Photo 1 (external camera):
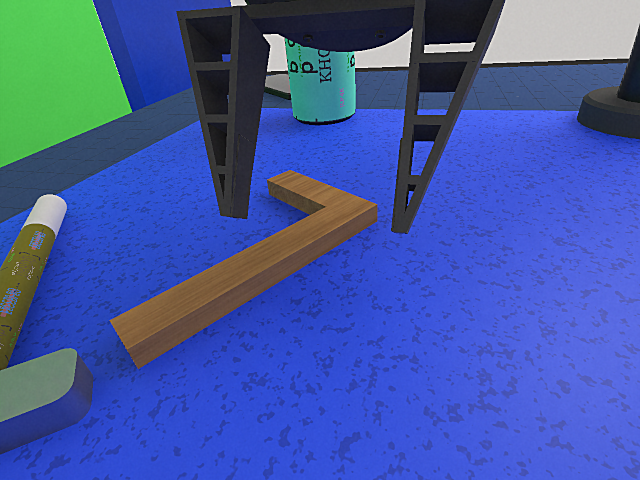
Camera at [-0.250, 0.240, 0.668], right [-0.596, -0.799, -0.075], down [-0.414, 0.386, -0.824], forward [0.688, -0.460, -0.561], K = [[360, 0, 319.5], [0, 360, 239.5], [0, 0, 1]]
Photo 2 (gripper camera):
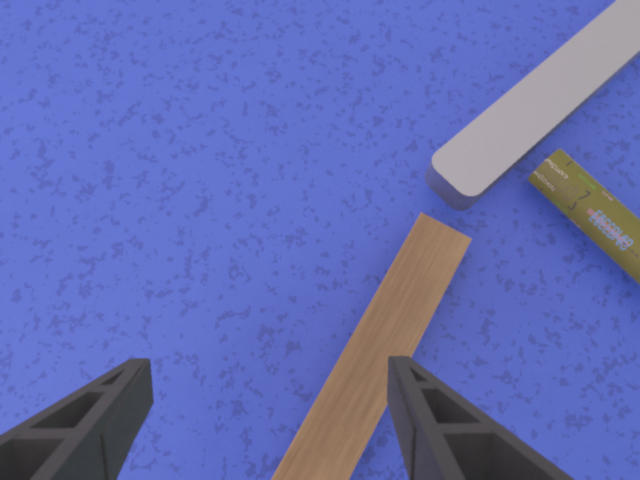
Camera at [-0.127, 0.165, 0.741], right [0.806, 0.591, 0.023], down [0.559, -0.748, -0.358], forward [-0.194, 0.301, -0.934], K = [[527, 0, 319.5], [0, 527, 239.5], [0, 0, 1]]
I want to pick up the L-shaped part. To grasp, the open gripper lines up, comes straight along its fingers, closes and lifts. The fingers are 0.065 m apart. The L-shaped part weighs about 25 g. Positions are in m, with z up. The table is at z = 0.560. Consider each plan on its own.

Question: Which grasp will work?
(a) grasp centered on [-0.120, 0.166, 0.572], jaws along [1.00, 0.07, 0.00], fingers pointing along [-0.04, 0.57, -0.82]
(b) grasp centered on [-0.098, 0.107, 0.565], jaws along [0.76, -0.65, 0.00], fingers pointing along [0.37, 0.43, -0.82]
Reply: (a)

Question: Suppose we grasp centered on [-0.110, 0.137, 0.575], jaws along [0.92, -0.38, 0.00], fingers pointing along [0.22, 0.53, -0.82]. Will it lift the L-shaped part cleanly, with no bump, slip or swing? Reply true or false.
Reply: false

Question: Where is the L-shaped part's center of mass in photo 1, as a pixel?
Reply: [282, 237]

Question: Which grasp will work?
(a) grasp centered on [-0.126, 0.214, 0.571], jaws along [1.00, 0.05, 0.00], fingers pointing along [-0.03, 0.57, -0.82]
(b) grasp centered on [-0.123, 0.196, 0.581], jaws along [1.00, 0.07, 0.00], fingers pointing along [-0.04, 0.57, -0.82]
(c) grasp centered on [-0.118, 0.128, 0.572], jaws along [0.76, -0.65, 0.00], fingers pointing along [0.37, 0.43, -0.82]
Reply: (a)
